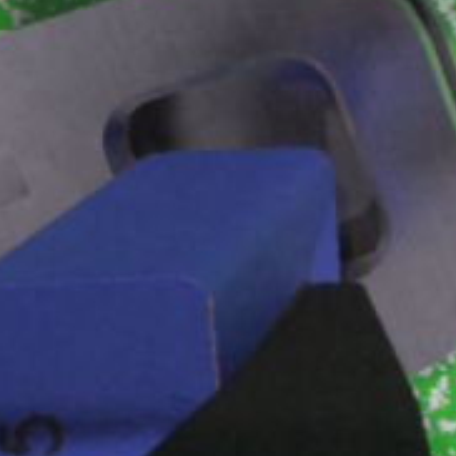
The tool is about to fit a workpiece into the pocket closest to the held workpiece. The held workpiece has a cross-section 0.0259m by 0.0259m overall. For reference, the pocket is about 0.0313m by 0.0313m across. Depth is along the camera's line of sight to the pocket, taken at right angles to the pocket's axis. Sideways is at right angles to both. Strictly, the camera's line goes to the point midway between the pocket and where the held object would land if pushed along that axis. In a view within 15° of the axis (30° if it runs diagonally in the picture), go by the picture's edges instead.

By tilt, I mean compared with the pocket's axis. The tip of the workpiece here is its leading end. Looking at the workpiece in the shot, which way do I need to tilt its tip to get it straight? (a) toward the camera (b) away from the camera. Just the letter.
a
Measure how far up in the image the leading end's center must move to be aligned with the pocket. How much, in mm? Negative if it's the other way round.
+5
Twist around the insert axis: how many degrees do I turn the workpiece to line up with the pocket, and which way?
17°, counterclockwise
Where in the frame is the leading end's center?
[238, 242]
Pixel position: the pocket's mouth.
[247, 188]
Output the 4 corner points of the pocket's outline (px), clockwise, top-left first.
[101, 117], [311, 50], [391, 257], [185, 320]
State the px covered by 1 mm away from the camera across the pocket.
6.8
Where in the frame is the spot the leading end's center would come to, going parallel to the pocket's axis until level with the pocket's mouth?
[259, 223]
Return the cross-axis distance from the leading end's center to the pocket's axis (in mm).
5 mm
